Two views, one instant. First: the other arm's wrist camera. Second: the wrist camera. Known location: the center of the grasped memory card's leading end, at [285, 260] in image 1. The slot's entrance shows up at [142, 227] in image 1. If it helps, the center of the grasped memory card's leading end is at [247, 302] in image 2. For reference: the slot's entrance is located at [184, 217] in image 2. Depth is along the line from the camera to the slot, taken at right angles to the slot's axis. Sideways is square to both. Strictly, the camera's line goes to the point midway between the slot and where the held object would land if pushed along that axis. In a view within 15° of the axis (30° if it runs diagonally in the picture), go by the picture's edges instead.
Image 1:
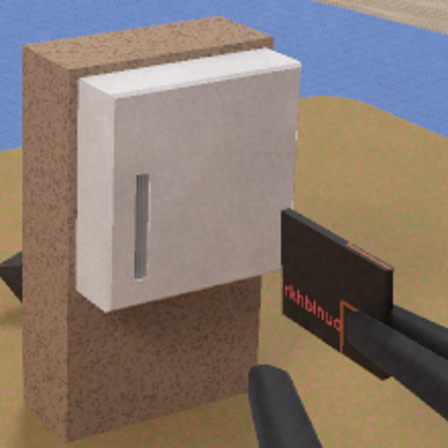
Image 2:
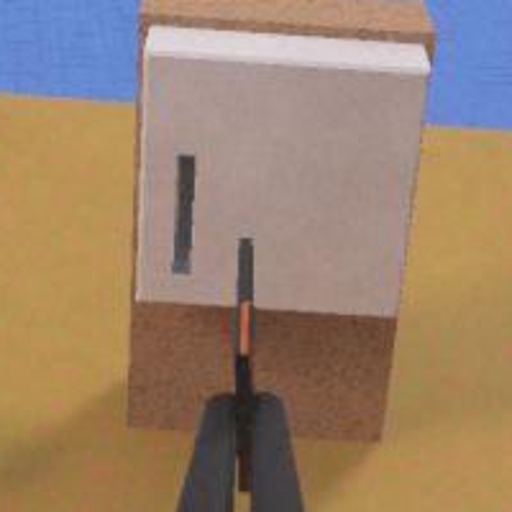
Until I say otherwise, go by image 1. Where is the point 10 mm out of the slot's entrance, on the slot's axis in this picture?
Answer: [166, 243]

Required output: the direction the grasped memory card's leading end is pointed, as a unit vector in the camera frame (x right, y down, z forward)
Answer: [-0.47, -0.31, 0.83]

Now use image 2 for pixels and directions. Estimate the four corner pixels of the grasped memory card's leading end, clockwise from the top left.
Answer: [239, 237], [252, 237], [255, 364], [242, 364]

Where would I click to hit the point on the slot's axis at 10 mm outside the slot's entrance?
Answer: [180, 242]

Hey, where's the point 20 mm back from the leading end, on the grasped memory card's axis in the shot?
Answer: [245, 374]

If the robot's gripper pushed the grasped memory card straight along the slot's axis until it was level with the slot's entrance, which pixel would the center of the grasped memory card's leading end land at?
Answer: [251, 205]

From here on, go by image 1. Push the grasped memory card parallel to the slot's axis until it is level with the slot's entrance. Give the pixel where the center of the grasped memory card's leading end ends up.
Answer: [189, 204]

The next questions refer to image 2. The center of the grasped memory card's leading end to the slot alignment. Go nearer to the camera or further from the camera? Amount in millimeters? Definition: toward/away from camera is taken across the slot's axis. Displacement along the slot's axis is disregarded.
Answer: further, 3.7 mm

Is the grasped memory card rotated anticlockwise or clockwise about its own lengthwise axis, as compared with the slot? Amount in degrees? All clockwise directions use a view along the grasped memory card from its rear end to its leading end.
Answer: anticlockwise, 4.9°

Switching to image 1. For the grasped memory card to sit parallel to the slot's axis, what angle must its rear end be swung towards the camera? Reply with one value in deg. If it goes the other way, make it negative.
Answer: 1.1
